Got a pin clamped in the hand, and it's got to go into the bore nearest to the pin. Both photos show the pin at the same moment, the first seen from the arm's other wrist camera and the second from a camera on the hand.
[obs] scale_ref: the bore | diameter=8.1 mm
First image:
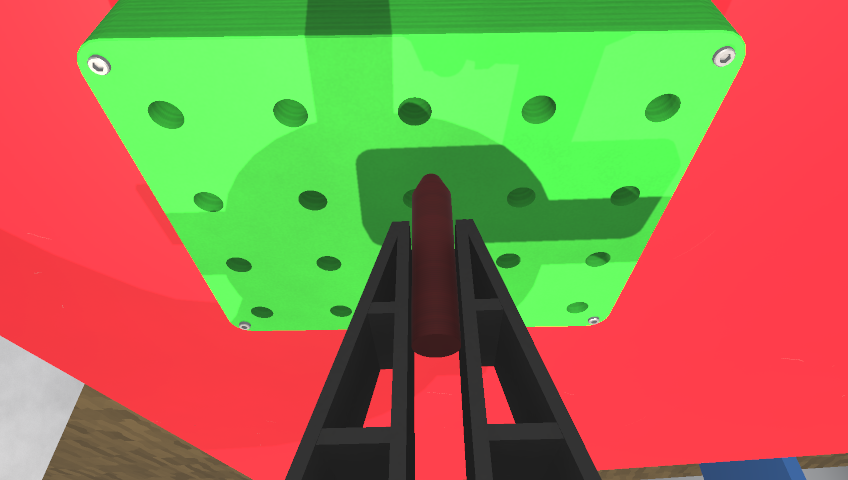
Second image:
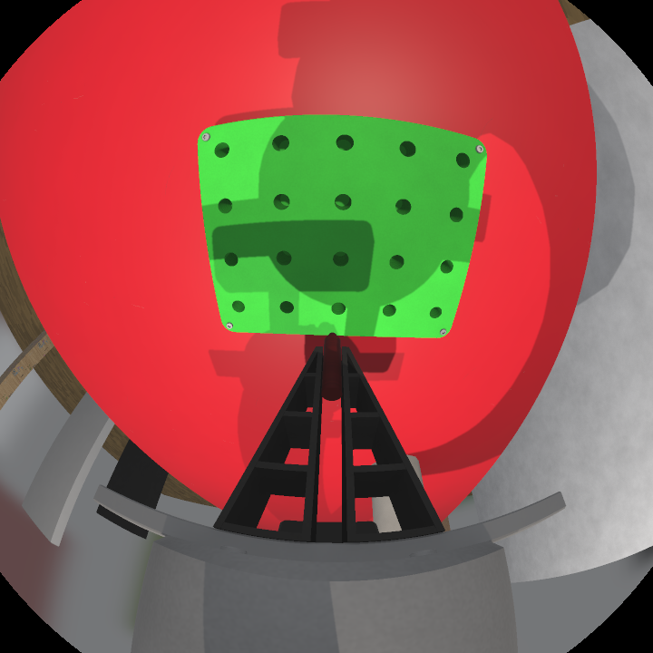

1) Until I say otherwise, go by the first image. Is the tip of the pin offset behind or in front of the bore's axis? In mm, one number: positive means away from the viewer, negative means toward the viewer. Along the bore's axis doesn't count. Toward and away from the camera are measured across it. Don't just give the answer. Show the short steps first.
The first image: tip at (431, 180), bore at (414, 111)
The second image: tip at (332, 335), bore at (338, 308)
Let g be the gap along the axis, d the offset away from the first image's camera, and s the offset to the right in the first image
s ≈ 3.3 mm
In the first image it looks 13.5 mm out along the axis: 0.58 g + 0.81 d - 0.02 s = 13.5
In the second image it looks 13.0 mm out along the axis: 0.5 g - 0.87 d - 0.06 s = 13.0
Solving: g = 24.7 mm, d = -1.0 mm
Final answer: -1.0
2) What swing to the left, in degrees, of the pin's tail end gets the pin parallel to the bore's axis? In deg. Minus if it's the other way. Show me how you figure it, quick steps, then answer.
Tip at (431, 180)
30 mm back along its center line: (435, 306)
If it were straight, that would be at (435, 306)
The difference has a component of 0.0 px to the right
At about 6.09 px/mm, that's 0.0 / 6.09 = 0.0 mm
Its tail end leans asin(0.0 / 30) = 0° that way
Final answer: 0
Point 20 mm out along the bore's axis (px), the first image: (414, 169)
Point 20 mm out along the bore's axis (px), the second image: (339, 328)
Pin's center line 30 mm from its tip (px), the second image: (331, 380)
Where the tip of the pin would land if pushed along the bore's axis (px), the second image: (332, 310)
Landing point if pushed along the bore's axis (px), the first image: (428, 107)
